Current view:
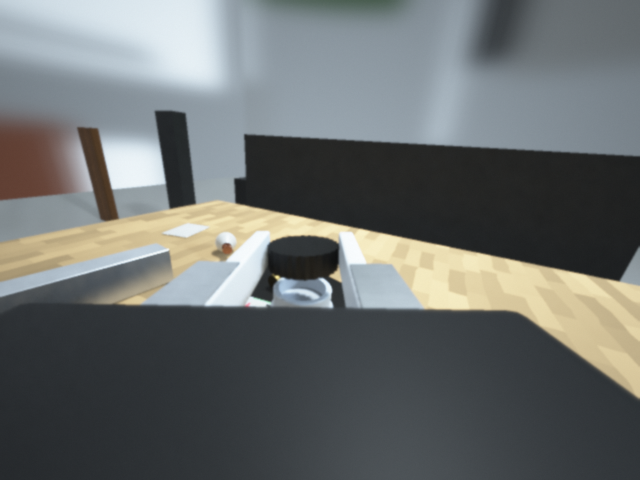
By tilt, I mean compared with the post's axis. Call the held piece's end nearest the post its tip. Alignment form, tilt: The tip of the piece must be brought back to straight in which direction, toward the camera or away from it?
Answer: The tip must be brought back 5° away from the camera.
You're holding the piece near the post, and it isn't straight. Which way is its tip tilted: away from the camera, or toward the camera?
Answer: toward
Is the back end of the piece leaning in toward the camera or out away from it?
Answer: away
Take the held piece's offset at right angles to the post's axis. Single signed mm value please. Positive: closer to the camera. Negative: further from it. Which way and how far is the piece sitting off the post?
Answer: 7
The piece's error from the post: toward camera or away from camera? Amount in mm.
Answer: Toward camera, 7 mm.
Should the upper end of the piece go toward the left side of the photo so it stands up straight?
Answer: No
